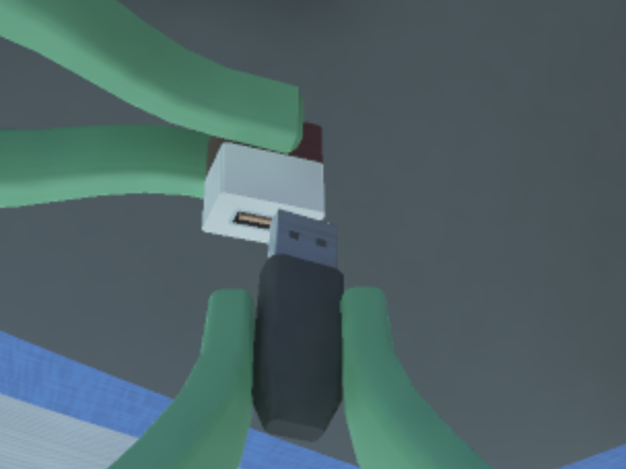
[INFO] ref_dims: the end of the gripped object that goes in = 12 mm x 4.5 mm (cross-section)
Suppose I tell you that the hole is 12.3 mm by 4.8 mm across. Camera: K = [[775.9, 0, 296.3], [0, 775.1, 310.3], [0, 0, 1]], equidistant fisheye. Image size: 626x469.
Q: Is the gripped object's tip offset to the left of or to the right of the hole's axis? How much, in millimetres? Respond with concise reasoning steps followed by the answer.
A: Leading end at (304, 223), hole at (262, 222)
Gap along the axis ≈ 10.3 mm
Pushed straight in, it lands at (303, 179)
Its miss has a component of 40.9 px right
Scale that way ≈ 4.92 px/mm
Offset = 40.9 / 4.92 = 8.3 mm
Answer: 8.3 mm right
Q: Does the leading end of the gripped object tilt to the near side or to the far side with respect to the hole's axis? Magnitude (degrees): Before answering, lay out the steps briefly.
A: Leading end at (304, 223)
30 mm back along its center line: (297, 358)
If it were straight, that would be at (306, 371)
The difference has a component of 10.7 px to the near side
At about 2.33 px/mm, that's 10.7 / 2.33 = 4.6 mm
Its back end leans asin(4.6 / 30) = 9° that way, so its leading end points to the far side
Answer: 9° to the far side
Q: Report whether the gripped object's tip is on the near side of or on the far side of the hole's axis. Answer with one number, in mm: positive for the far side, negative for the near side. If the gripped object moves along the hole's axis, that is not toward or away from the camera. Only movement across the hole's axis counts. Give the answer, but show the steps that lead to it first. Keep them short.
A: Leading end at (304, 223), hole at (262, 222)
Gap along the axis ≈ 10.3 mm
Pushed straight in, it lands at (303, 179)
Its miss has a component of 42.2 px to the near side
Scale that way ≈ 2.82 px/mm
Offset = 42.2 / 2.82 = 15.0 mm
Answer: -15.0
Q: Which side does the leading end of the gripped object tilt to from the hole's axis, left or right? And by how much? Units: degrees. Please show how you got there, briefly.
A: Leading end at (304, 223)
30 mm back along its center line: (297, 358)
If it were straight, that would be at (306, 371)
The difference has a component of 9.4 px left
At about 5.97 px/mm, that's 9.4 / 5.97 = 1.6 mm
Its back end leans asin(1.6 / 30) = 3° that way, so its leading end points right
Answer: 3° right
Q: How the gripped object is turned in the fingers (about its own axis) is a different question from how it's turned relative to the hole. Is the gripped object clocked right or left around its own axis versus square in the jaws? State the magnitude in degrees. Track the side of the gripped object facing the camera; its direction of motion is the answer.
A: 22° right
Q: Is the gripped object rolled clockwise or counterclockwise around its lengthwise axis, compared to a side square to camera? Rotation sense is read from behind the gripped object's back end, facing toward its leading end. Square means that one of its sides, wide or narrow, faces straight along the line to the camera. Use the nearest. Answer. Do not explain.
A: clockwise
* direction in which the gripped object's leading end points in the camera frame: [0.04, -0.81, 0.59]
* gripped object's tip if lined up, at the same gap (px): (261, 263)
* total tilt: 9°
